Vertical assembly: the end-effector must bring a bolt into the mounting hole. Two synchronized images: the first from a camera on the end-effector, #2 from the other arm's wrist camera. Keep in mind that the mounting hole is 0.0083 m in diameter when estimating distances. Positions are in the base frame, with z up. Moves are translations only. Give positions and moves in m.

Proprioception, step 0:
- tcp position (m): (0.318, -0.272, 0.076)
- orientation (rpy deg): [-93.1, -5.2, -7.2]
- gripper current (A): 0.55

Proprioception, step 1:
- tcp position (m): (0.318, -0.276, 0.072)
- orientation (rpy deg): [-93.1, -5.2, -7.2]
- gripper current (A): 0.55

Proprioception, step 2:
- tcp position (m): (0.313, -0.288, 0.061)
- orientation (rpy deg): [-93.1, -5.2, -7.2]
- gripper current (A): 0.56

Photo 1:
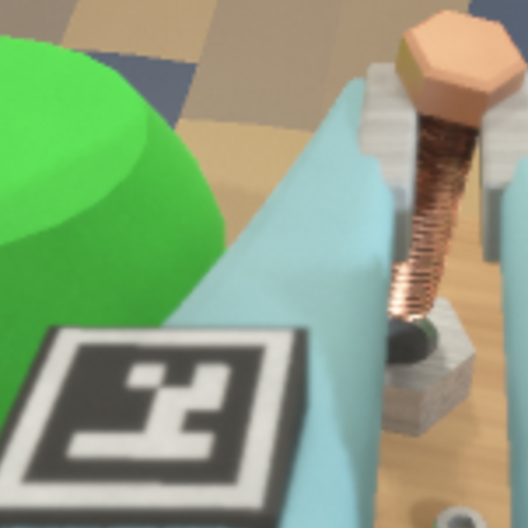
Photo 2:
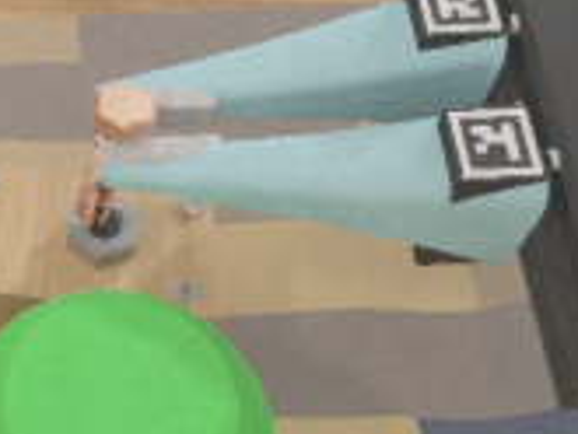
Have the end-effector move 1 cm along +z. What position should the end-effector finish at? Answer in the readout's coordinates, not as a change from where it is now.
(0.313, -0.288, 0.071)
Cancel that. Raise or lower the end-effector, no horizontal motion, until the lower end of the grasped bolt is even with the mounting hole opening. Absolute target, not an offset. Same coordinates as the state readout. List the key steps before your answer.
Now at (0.313, -0.288, 0.061)
Move by (0.000, 0.000, -0.003)
x: 0.313 + 0.000 = 0.313
y: -0.288 + 0.000 = -0.288
z: 0.061 - 0.003 = 0.058
Answer: (0.313, -0.288, 0.058)
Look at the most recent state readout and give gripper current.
0.56 A
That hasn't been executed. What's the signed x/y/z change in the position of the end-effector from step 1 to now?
(-0.005, -0.012, -0.011)
